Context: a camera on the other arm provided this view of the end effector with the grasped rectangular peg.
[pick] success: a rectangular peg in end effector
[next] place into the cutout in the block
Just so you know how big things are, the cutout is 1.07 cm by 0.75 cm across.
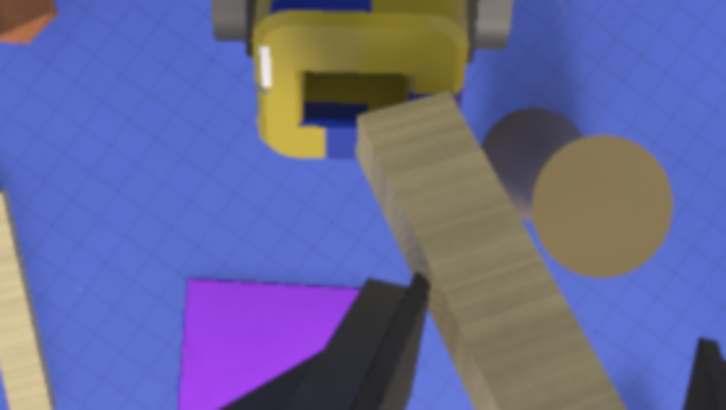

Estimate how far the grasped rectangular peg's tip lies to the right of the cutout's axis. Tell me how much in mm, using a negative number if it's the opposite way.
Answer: 4.8
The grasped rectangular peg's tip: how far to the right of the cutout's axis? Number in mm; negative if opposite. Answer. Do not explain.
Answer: 4.8
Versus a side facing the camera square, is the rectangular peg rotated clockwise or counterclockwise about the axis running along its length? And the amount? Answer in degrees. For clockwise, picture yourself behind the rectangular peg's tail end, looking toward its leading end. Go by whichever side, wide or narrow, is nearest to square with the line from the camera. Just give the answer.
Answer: Clockwise, 19 degrees
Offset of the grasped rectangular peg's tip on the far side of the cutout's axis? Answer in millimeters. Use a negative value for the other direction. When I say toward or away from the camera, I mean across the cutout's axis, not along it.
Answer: 1.2
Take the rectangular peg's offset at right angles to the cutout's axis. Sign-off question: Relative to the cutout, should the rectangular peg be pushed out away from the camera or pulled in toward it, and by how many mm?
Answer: In toward the camera, 1.2 mm
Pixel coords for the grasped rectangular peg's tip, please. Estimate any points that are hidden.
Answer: (402, 124)
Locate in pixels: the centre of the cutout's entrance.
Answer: (354, 101)
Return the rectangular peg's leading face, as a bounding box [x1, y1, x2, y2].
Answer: [356, 91, 449, 156]
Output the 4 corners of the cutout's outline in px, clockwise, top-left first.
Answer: (300, 74), (410, 77), (406, 126), (301, 123)
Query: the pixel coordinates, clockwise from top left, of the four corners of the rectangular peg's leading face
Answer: (357, 116), (449, 91), (444, 132), (356, 156)
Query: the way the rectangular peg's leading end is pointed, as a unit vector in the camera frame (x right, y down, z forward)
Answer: [-0.36, -0.68, 0.65]
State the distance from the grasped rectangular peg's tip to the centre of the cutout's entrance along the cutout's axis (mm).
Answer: 2.0 mm
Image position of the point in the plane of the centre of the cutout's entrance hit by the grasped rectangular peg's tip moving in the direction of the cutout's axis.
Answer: (402, 109)
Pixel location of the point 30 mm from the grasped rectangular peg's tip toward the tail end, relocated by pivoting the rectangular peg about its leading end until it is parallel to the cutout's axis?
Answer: (403, 403)
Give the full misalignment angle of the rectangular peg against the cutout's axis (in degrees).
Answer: 22 degrees
